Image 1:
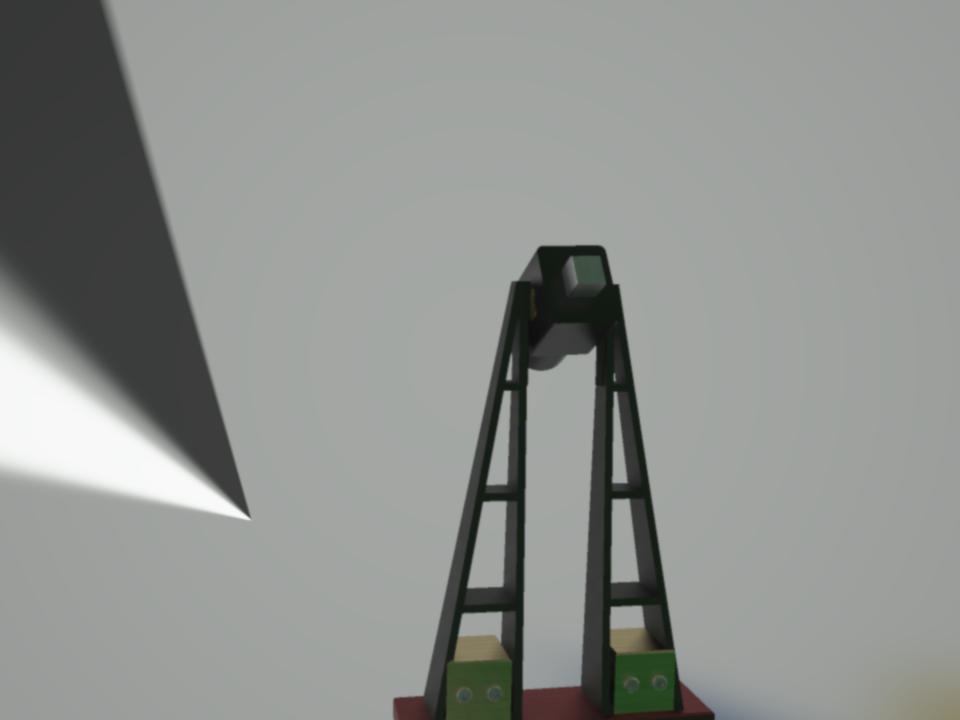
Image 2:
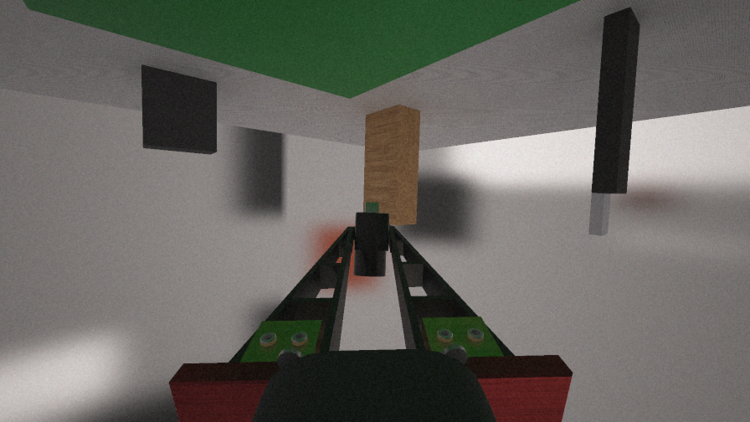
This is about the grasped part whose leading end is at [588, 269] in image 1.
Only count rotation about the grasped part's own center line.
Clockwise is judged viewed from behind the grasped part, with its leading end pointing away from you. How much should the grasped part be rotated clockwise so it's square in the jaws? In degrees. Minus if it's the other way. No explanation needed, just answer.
-5
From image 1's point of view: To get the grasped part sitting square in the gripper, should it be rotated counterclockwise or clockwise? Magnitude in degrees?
5° clockwise
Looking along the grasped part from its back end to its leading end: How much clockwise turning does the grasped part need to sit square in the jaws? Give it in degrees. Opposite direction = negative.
-5
